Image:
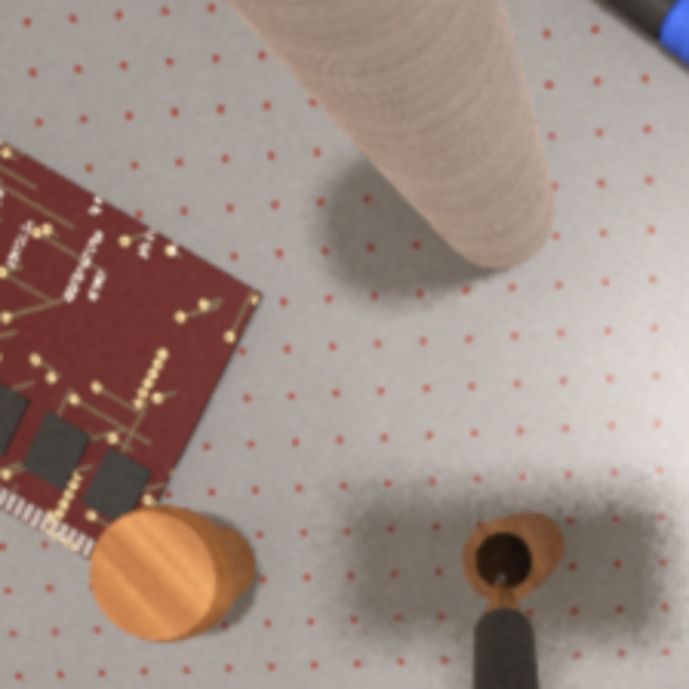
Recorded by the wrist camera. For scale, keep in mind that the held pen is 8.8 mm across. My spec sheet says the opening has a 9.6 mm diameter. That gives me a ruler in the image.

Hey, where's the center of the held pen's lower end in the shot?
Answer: (501, 575)
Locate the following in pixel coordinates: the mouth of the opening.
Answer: (503, 561)
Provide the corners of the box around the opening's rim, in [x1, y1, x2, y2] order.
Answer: [474, 531, 532, 590]
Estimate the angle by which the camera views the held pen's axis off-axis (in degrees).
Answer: 24
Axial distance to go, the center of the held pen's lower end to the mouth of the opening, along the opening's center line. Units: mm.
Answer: Hard to tell from nearly end-on: roughly 0 to 12 mm. A side view would settle it.
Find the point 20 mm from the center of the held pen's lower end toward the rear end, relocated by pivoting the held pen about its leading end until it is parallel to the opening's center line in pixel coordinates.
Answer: (482, 588)
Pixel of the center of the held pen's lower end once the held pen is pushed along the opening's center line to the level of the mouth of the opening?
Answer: (504, 573)
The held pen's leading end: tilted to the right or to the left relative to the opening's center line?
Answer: Left
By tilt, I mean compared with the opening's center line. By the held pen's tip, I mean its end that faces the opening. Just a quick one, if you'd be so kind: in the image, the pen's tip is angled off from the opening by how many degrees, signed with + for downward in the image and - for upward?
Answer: -19°
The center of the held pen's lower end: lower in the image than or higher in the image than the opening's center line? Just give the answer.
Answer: Lower
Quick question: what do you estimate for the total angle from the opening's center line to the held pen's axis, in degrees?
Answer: 21
